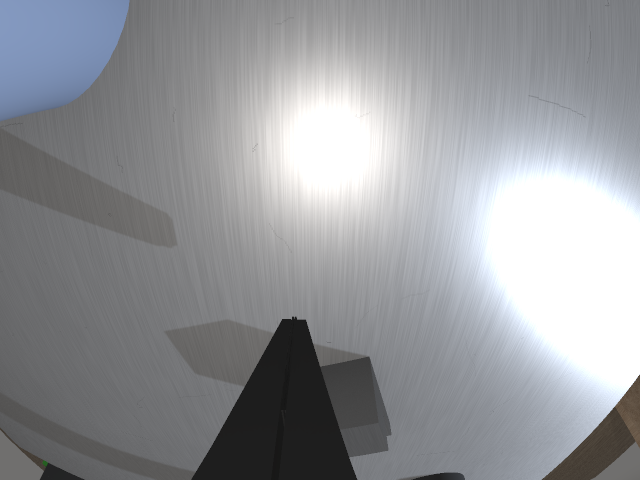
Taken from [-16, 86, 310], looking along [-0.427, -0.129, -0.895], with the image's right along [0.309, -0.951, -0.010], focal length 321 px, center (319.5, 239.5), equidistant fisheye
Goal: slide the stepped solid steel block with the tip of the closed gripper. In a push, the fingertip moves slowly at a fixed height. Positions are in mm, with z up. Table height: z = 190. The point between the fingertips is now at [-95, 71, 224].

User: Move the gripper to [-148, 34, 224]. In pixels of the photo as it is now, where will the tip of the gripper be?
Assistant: [340, 420]

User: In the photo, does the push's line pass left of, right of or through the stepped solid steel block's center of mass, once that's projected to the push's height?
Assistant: Through it

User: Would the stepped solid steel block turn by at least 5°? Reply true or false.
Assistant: false
